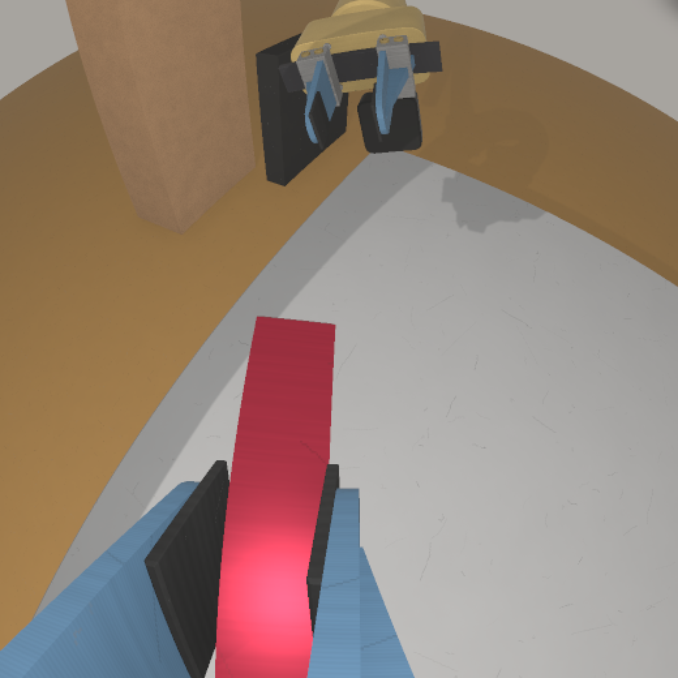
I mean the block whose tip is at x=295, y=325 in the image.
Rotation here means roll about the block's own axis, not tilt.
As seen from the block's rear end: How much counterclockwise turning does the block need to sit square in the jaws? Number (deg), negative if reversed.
+11
